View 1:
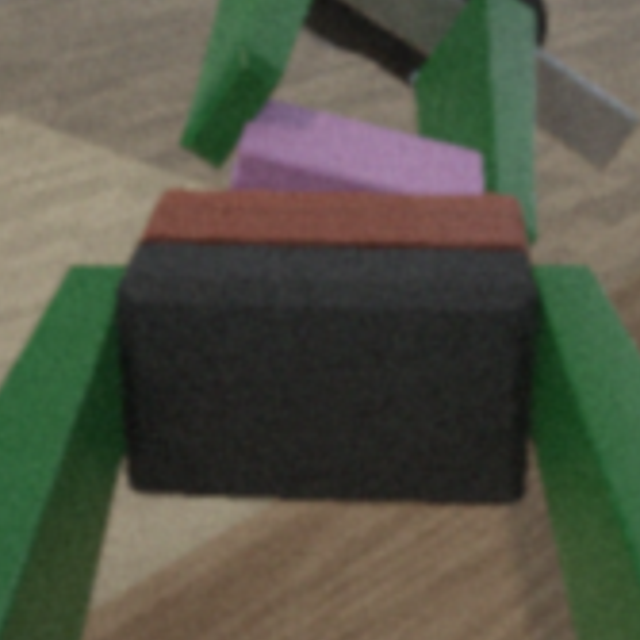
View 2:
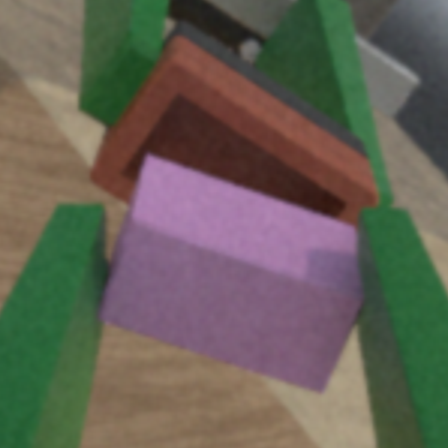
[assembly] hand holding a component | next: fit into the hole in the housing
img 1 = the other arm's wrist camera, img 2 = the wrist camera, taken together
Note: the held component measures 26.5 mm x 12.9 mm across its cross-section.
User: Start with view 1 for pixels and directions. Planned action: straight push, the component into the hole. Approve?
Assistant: Not yet. Twist the component 14° clockwise, as seen from its tail end. Then push it straight in.
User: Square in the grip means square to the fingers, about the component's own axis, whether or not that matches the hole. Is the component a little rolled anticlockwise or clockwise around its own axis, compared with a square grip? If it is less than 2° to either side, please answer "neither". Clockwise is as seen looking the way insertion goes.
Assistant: Clockwise
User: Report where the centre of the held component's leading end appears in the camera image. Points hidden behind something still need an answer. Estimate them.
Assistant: (346, 235)
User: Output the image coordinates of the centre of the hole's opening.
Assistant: (339, 292)
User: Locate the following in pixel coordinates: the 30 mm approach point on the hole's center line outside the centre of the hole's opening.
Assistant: (352, 191)
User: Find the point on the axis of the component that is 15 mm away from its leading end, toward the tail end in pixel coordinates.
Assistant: (353, 189)
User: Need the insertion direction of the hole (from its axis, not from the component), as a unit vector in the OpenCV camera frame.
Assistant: [-0.06, 0.24, -0.97]
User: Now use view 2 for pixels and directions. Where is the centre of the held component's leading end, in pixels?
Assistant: (233, 236)
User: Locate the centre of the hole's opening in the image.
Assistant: (234, 189)
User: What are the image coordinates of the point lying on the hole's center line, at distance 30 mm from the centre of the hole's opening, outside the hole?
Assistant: (232, 285)
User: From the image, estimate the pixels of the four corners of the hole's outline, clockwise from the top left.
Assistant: (177, 91), (348, 203), (288, 281), (119, 174)
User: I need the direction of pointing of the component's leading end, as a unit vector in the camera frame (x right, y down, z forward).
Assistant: [0.00, -0.26, 0.97]
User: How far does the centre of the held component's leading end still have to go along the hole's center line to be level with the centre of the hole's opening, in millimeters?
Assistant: 15.8 mm
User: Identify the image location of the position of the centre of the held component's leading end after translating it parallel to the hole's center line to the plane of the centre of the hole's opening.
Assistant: (234, 189)
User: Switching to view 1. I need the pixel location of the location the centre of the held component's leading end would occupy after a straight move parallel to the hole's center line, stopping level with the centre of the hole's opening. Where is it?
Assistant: (338, 293)
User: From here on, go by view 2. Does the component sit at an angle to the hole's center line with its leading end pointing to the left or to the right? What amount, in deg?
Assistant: 0°
